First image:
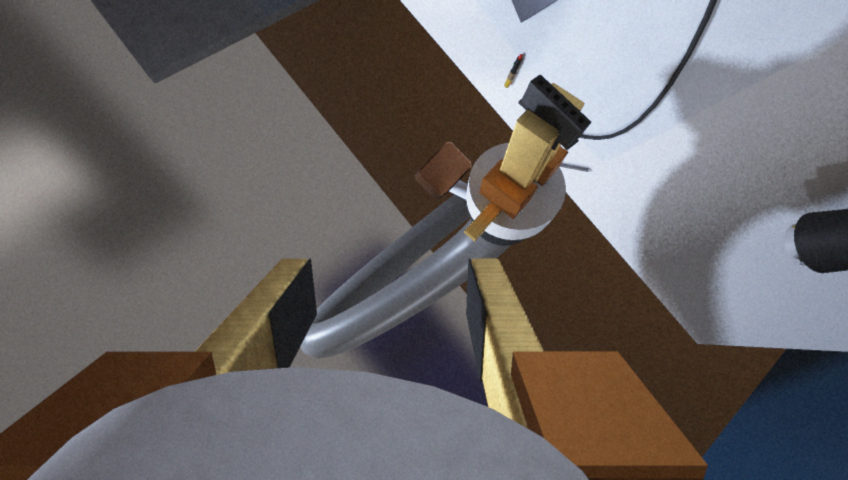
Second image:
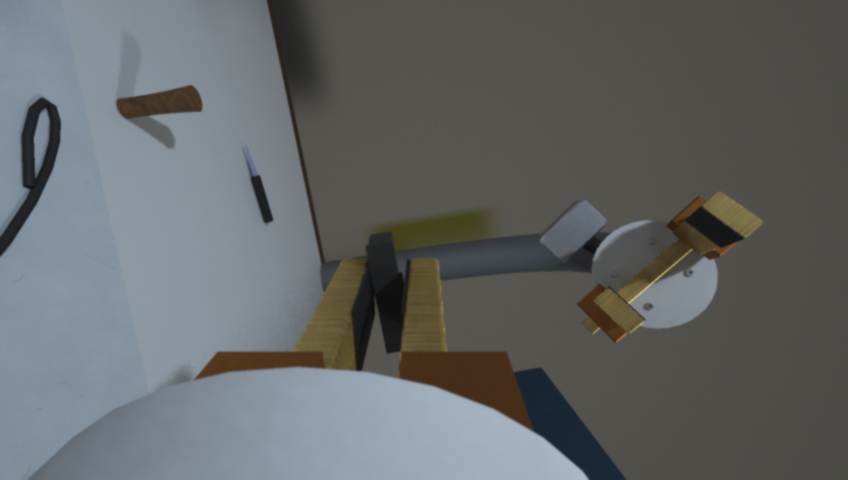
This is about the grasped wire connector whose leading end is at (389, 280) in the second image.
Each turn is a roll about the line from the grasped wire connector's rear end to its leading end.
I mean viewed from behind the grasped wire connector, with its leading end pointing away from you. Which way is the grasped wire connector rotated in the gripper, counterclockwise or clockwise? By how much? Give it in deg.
Counterclockwise, 8°
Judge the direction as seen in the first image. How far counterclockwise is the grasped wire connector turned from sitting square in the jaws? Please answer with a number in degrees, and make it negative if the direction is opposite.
-8
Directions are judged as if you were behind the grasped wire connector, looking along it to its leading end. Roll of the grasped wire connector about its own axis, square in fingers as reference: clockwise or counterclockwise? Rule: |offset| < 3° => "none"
Counterclockwise
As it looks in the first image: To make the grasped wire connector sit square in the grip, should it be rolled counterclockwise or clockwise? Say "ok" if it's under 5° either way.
Counterclockwise
